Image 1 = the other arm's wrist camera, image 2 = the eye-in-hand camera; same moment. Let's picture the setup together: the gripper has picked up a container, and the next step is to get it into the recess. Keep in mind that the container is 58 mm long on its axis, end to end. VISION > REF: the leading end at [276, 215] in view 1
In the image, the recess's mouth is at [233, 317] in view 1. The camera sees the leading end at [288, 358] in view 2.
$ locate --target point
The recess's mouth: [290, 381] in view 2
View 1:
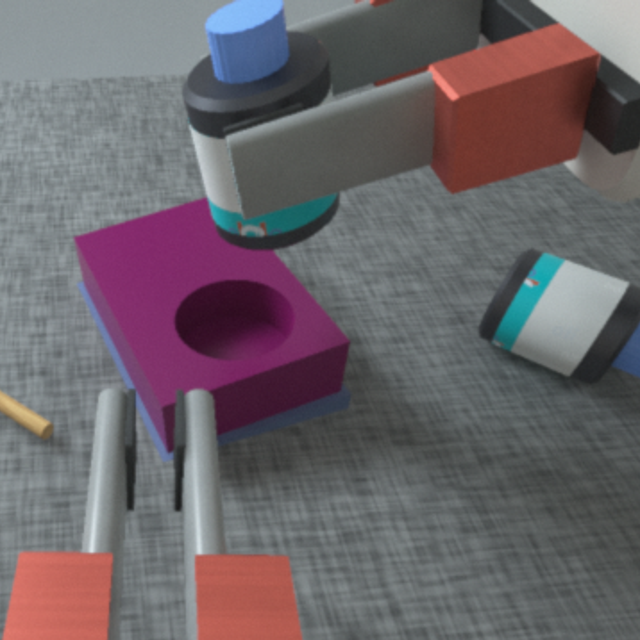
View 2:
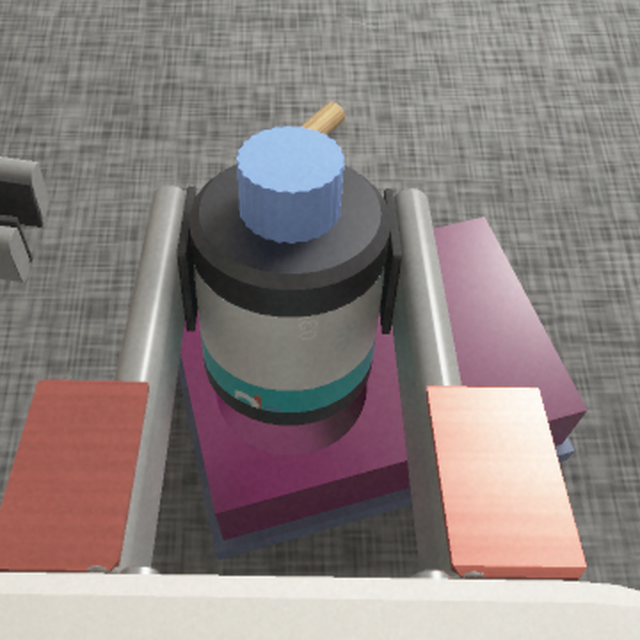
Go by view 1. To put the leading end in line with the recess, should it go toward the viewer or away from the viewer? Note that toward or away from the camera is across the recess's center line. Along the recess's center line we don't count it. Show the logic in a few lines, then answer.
View 1: leading end at [276, 215], recess at [233, 317]
View 2: leading end at [288, 358], recess at [290, 381]
Let g be the gap along the axis, d the offset away from view 1's camera, and s the offset to the right in view 1
s ≈ 13.1 mm
In view 1 it looks 31.4 mm out along the axis: 0.74 g + 0.67 d - 0.02 s = 31.4
In view 2 it looks -0.6 mm across the axis (right is positive): 0.97 d - 0.22 s = -0.6
Solving: g = 40.7 mm, d = 2.4 mm
Answer: toward

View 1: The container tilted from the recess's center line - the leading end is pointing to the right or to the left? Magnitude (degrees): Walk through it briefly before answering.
Leading end at [276, 215]
50 mm back along its center line: [249, 49]
If it were straight, that would be at [286, 42]
The difference has a component of 37.1 px to the left
At about 4.0 px/mm, that's 37.1 / 4.0 = 9.3 mm
Its back end leans asin(9.3 / 50) = 11° that way, so its leading end points to the right
Answer: 11° right

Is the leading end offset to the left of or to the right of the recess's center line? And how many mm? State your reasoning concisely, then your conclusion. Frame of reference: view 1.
Leading end at [276, 215], recess at [233, 317]
Gap along the axis ≈ 40.5 mm
Pushed straight in, it lands at [270, 313]
Its miss has a component of 36.7 px to the right
Scale that way ≈ 2.8 px/mm
Offset = 36.7 / 2.8 = 13.1 mm
Answer: 13.1 mm right
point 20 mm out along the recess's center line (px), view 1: [233, 273]
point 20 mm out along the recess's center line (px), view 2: [290, 348]
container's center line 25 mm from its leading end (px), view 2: [288, 284]
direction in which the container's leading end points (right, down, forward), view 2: [-0.01, 0.73, 0.69]
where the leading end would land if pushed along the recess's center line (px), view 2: [290, 426]

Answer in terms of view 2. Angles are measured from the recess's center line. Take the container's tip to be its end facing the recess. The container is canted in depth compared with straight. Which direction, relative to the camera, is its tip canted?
Toward the camera

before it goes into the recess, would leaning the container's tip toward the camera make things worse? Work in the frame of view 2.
yes

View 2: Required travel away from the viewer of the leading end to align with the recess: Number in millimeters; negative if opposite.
13.3
